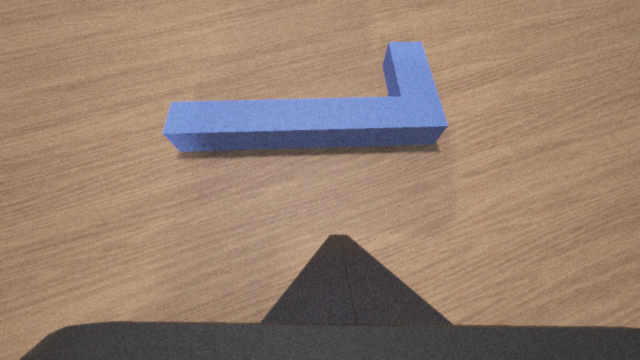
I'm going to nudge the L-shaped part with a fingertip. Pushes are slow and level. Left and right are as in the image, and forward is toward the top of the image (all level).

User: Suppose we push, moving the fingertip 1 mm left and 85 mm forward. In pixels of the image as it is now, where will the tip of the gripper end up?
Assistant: [333, 108]

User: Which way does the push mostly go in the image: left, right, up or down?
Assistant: up

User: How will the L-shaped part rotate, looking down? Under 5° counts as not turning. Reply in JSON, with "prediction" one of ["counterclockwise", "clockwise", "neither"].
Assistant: {"prediction": "neither"}
